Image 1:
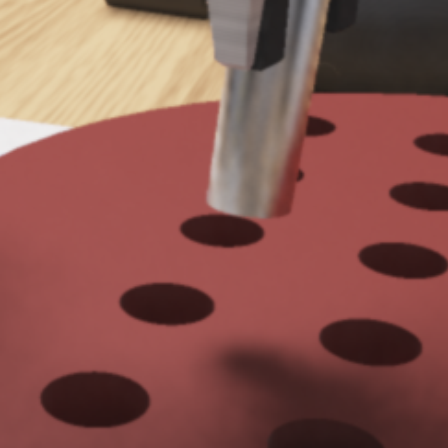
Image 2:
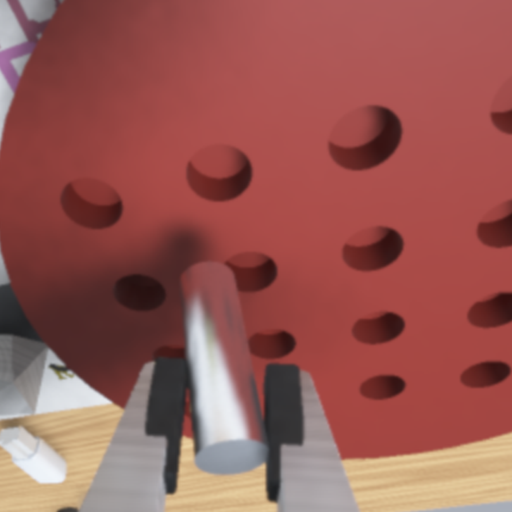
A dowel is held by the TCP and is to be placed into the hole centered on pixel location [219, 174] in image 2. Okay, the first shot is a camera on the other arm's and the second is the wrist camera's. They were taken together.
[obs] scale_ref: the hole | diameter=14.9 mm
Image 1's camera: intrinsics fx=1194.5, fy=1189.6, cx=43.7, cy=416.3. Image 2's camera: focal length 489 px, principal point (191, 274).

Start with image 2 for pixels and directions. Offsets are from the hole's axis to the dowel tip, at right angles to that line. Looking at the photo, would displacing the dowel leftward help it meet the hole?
No

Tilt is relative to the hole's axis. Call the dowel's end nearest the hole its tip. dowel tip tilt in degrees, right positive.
-7

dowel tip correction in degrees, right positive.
7

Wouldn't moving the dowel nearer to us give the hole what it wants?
Yes

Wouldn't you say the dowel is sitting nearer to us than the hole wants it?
No

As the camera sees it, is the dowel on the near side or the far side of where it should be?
the far side
